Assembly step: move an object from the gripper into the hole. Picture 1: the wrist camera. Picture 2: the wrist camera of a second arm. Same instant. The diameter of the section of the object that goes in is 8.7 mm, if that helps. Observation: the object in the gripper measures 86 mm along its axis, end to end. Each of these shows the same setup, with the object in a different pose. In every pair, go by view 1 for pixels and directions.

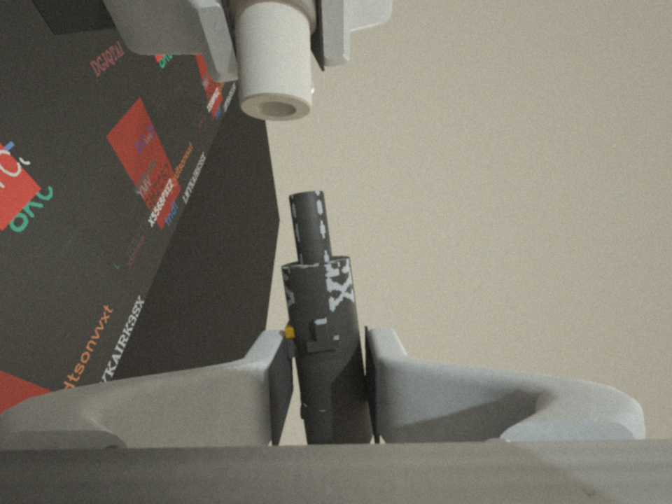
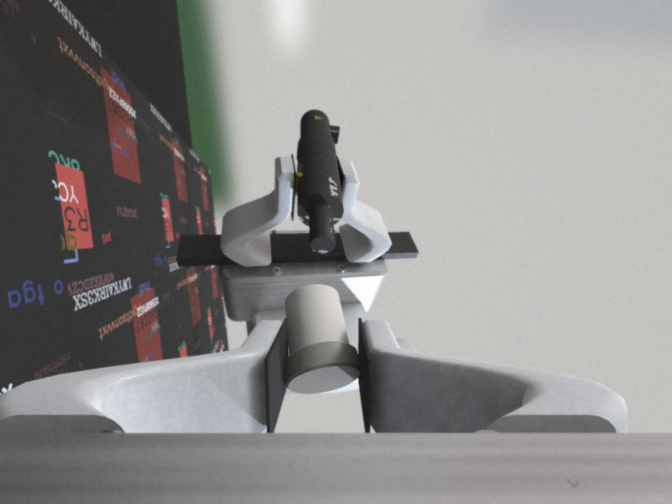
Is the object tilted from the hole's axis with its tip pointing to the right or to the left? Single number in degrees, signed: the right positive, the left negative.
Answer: -6.1
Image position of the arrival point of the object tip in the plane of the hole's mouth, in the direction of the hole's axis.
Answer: (303, 114)
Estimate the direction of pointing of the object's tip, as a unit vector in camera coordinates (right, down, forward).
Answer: [-0.13, -0.99, -0.10]
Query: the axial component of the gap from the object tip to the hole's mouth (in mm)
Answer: 18.5 mm

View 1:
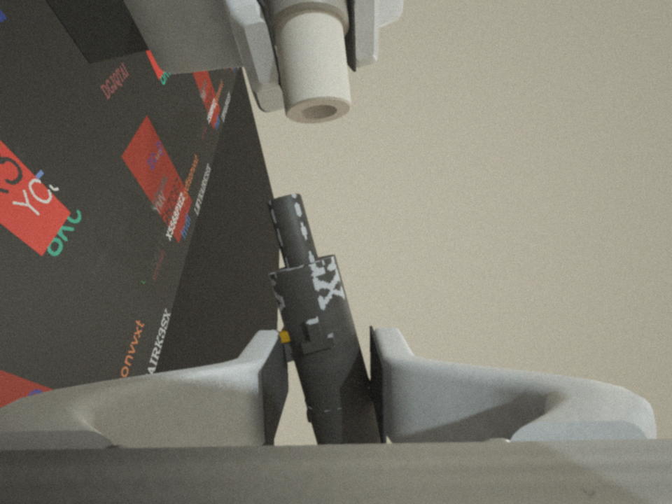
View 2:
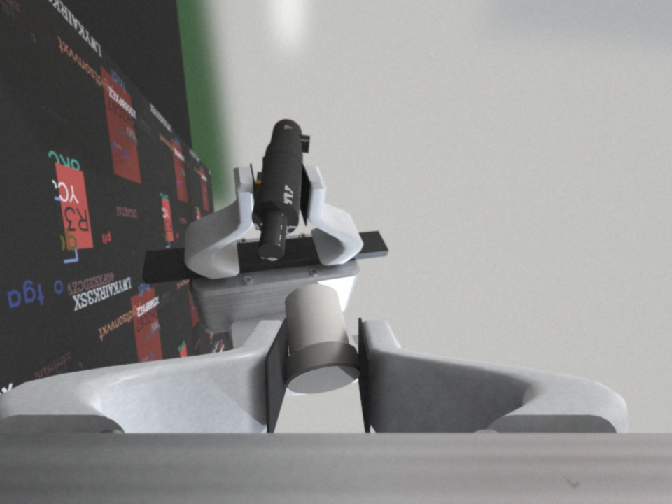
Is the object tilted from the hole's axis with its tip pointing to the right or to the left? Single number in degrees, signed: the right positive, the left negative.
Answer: -8.0
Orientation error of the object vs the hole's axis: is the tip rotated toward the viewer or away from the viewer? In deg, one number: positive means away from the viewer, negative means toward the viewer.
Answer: +1.9
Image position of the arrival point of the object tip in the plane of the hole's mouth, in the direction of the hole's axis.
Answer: (272, 118)
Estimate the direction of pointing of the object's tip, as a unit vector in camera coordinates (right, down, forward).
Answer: [-0.26, -0.96, -0.07]
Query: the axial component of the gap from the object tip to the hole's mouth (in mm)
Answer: 19.2 mm

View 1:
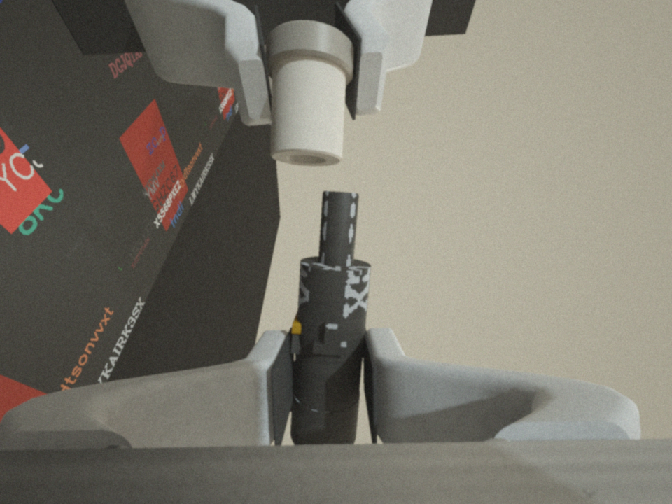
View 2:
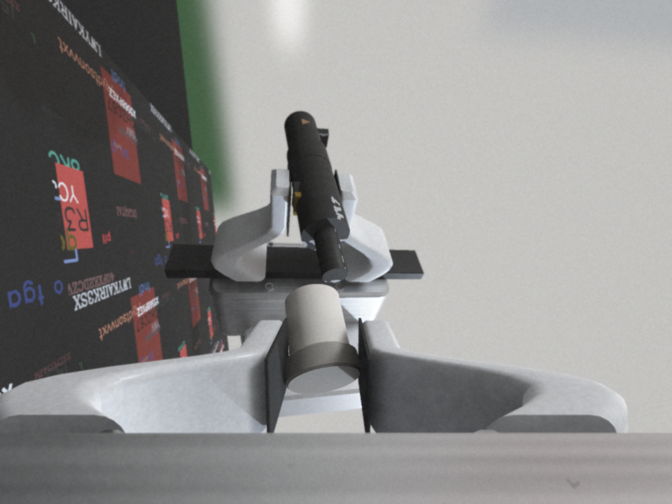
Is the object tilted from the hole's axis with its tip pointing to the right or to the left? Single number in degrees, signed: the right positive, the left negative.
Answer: +1.4
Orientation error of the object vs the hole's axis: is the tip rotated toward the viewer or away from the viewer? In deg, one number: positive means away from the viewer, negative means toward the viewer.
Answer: -4.2
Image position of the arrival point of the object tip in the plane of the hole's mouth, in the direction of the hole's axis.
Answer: (342, 162)
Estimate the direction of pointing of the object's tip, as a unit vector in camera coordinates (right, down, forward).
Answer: [0.07, -0.98, -0.16]
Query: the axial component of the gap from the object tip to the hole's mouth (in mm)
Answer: 6.7 mm

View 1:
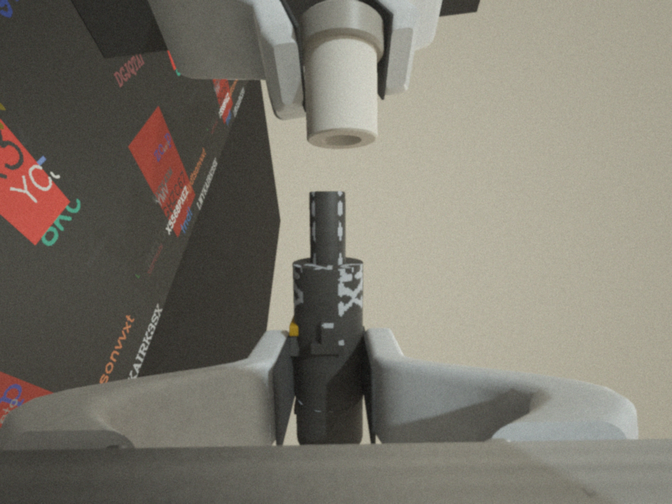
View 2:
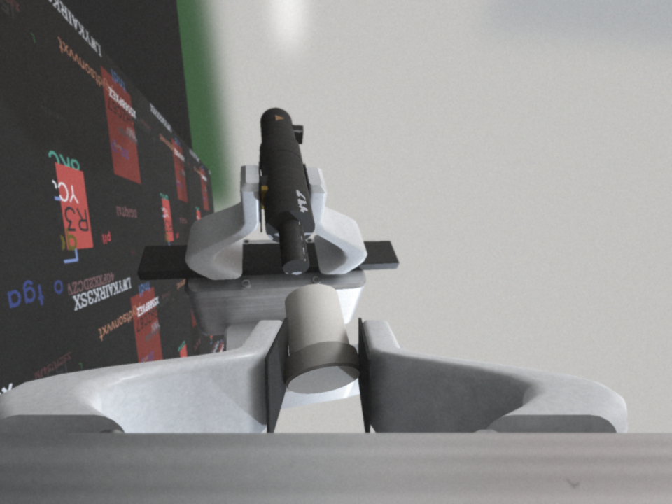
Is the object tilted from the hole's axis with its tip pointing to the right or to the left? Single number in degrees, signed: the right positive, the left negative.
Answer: +1.0
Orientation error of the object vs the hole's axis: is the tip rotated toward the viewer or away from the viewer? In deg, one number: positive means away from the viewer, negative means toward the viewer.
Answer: -3.6
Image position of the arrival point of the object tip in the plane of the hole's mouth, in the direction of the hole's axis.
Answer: (325, 142)
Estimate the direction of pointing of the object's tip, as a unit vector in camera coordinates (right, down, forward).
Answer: [-0.01, -0.99, -0.15]
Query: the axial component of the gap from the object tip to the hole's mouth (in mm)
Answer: 11.2 mm

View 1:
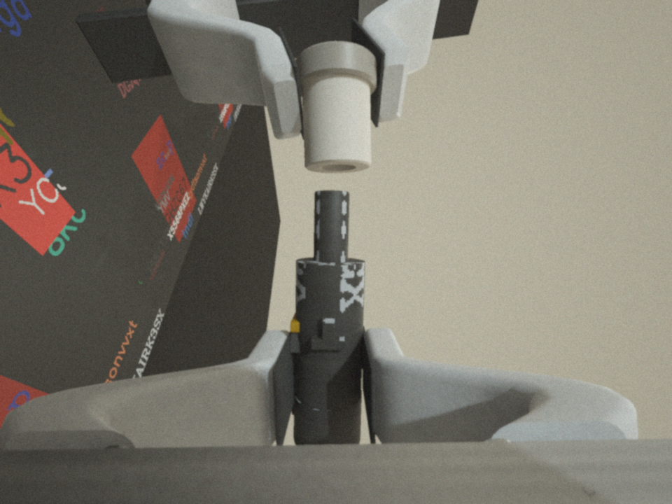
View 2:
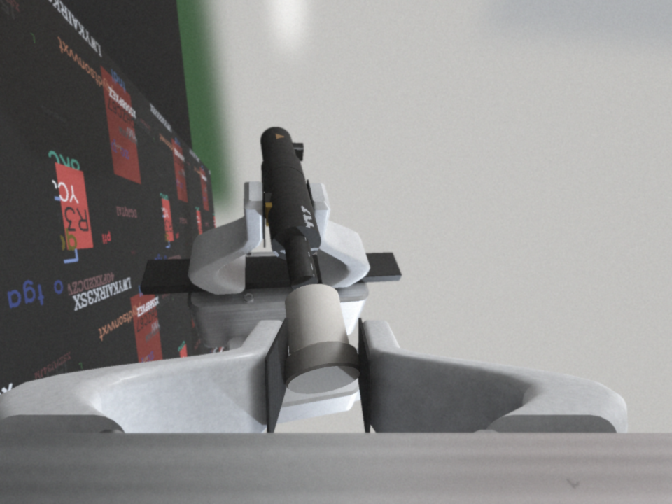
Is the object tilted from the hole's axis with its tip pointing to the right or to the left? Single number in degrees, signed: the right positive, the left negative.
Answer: +2.7
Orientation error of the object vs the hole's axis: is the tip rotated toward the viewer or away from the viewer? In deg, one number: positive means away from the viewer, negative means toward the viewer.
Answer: -0.1
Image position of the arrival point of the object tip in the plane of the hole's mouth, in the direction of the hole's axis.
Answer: (331, 168)
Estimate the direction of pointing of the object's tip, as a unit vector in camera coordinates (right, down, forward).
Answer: [0.02, -1.00, -0.09]
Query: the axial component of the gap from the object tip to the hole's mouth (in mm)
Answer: 5.7 mm

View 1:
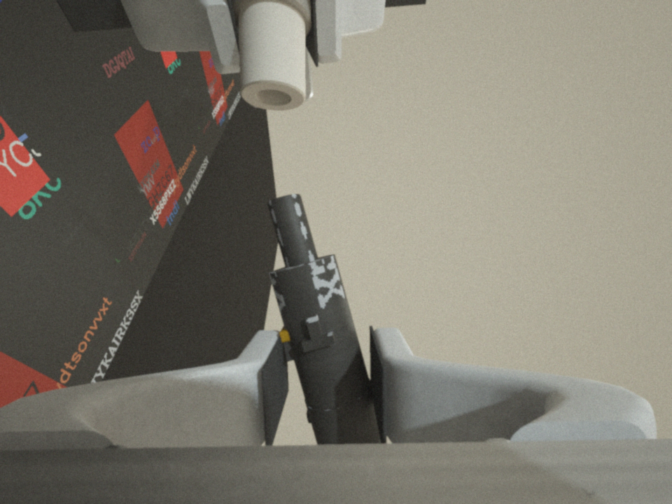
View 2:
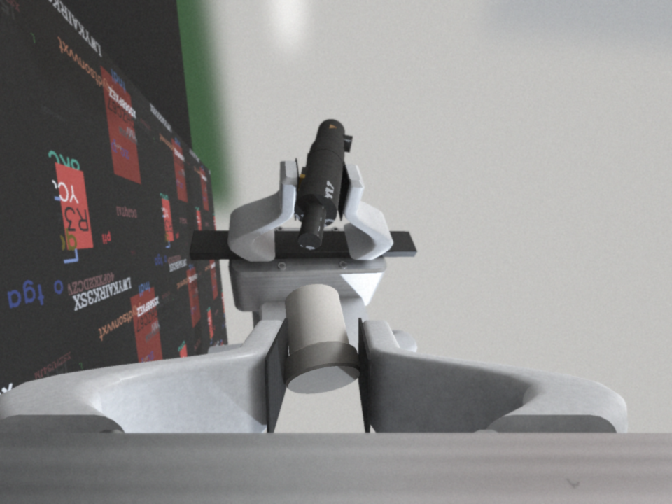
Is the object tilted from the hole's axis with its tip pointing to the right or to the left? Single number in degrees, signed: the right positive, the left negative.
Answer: -15.0
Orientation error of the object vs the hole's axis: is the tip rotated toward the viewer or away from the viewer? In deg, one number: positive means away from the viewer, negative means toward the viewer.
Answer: +3.1
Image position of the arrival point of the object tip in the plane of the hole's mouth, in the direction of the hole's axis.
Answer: (282, 95)
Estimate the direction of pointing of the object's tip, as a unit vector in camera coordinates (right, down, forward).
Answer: [-0.27, -0.96, -0.05]
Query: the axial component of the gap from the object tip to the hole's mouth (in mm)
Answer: 25.3 mm
